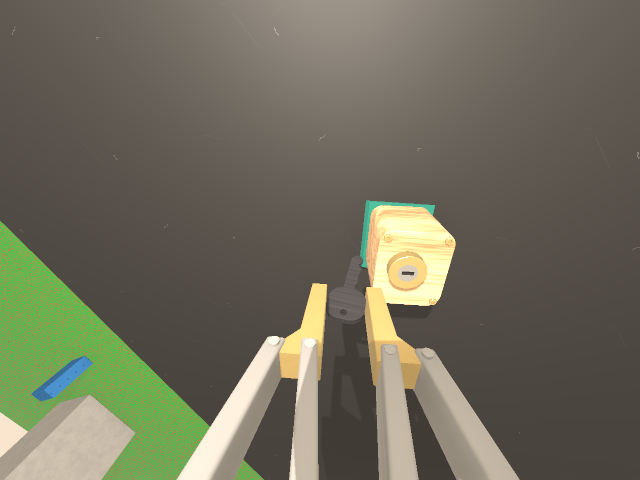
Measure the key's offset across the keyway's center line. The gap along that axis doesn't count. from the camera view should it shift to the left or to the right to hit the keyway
to the right
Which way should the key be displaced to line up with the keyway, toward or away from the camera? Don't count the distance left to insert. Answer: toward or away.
away
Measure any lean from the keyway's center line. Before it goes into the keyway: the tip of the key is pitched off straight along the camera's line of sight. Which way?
Toward the lens
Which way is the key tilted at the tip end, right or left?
Right
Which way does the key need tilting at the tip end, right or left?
Left
